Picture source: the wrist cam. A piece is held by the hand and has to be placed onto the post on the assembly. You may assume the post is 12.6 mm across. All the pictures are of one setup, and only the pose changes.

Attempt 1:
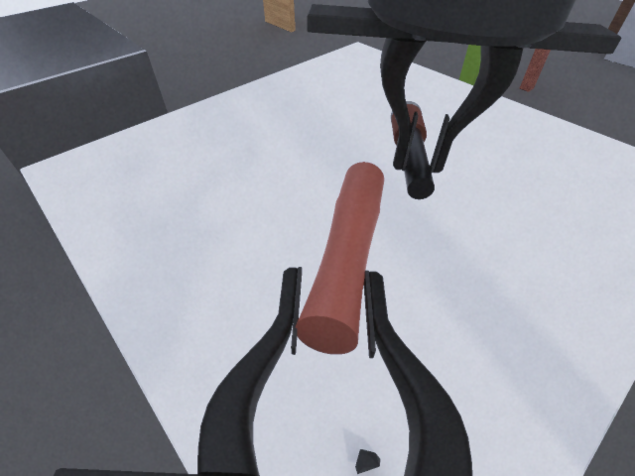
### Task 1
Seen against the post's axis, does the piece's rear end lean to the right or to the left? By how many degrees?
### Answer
left, 8°

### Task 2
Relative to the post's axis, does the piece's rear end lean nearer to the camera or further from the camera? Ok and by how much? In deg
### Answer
nearer, 5°
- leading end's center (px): (364, 178)

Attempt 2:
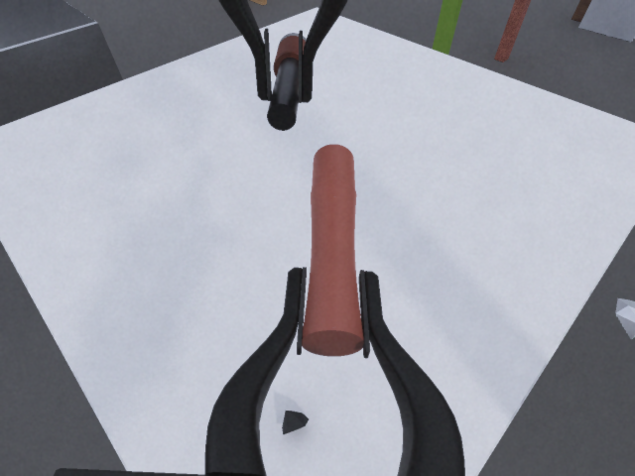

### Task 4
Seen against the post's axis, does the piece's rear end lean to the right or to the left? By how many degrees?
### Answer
0°

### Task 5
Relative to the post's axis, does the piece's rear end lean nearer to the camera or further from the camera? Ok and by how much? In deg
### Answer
further, 3°
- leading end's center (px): (333, 160)
